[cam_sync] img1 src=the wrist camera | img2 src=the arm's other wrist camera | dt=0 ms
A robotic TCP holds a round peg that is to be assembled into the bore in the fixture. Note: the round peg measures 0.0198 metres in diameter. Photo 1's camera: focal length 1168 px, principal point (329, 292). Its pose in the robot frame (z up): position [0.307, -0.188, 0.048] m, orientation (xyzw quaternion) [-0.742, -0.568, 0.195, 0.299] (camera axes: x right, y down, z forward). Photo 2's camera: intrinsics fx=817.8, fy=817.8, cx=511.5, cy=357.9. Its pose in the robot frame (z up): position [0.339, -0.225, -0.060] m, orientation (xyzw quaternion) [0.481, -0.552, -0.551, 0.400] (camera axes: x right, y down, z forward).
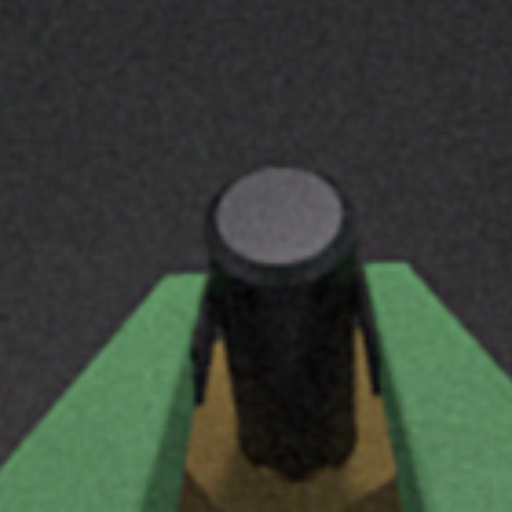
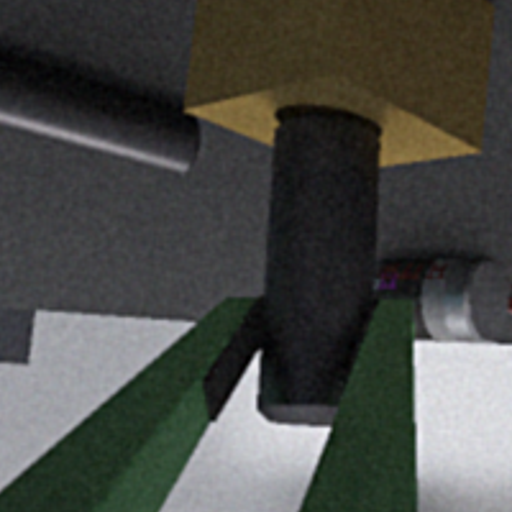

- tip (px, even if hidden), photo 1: (297, 426)
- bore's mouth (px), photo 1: (297, 430)
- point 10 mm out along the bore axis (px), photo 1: (299, 394)
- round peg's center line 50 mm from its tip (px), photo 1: (281, 240)
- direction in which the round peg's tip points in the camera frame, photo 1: [0.02, 0.58, 0.81]
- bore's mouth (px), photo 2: (329, 124)
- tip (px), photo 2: (328, 130)
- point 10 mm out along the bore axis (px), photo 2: (323, 176)
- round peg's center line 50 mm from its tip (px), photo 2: (314, 393)
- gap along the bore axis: 1.2 mm
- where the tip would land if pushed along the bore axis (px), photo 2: (329, 124)
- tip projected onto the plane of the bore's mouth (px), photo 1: (297, 430)
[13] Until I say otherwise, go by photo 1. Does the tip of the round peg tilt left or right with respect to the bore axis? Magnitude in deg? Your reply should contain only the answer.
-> right, 4°
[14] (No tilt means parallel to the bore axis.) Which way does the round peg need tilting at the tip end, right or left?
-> Left
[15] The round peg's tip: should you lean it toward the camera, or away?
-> toward
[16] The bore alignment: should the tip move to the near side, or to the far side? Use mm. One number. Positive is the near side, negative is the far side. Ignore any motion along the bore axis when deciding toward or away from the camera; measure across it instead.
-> -0.1
